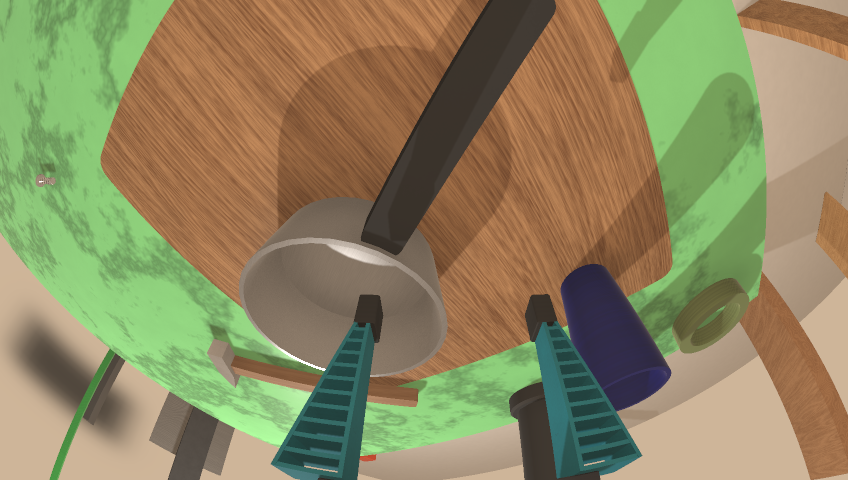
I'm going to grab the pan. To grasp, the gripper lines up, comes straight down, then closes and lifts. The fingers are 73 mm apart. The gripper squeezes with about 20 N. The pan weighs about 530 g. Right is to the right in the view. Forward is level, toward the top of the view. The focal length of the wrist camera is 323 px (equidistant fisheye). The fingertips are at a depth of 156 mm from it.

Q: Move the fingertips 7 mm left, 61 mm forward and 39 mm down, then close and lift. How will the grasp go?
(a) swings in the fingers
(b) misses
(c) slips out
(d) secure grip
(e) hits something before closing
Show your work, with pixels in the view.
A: Open fingertips: (370, 158) and (519, 159)
Their height above the table: 33 mm
Way in: clear.
The fingers overlap it by 18 mm from their tips.
Width at the pads: 35 mm
Once gripped, the pads press on it about 20° from head-on.
Weight: about 530 g
Center of mass: (353, 278), 105 mm horizontally from the middle of where it's gripped
That's more twist than the pads can resist.
Answer: a
